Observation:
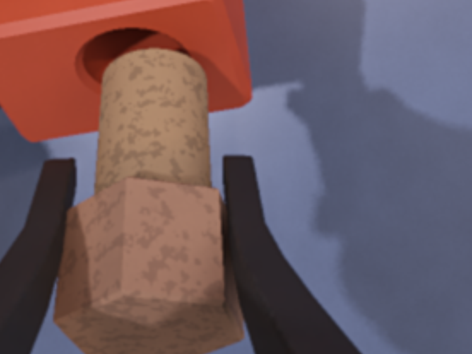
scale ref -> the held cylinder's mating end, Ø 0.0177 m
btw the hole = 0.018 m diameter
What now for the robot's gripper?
Move the held cylinder 3.7 mm left and 0.6 mm to the far side. Then slide it straight in.
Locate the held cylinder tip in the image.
(154,82)
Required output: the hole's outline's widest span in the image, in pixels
103
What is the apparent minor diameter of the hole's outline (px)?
65
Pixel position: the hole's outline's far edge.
(133,98)
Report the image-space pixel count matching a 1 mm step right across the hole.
5.8
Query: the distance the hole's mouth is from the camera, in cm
13.2 cm
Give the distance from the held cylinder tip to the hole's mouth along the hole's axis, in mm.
3.9
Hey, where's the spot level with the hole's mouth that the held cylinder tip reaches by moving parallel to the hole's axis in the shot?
(154,64)
